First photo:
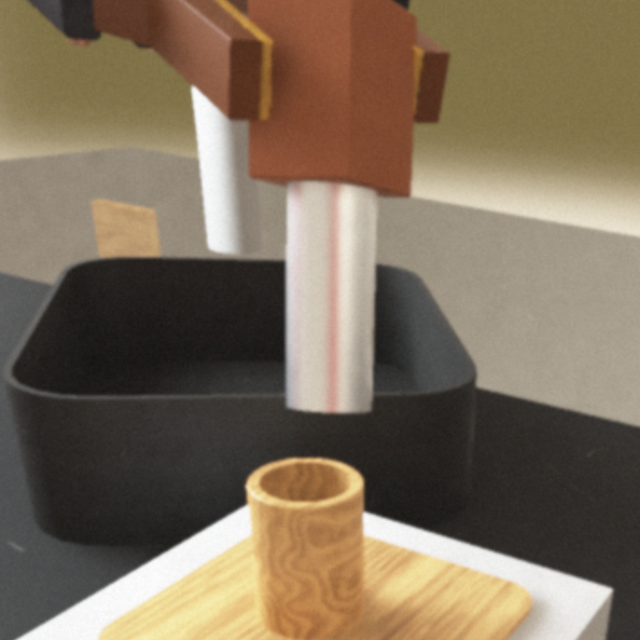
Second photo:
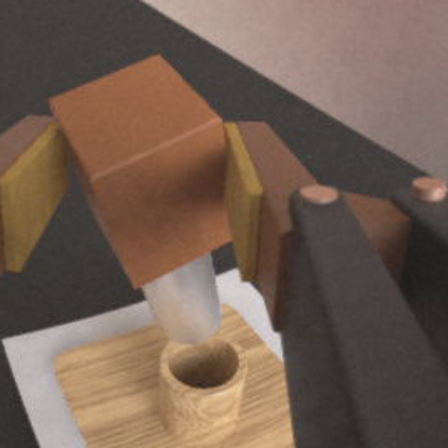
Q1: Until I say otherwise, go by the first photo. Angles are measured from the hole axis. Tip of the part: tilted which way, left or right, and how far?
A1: 2.5° to the left
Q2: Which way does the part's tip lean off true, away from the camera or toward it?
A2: Toward
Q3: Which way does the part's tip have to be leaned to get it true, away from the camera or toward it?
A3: Away
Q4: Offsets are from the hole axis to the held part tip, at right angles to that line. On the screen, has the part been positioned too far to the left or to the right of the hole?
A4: It has been positioned too far to the right.
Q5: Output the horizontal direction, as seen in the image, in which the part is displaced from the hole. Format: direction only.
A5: right
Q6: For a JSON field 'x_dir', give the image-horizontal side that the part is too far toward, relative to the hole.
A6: right
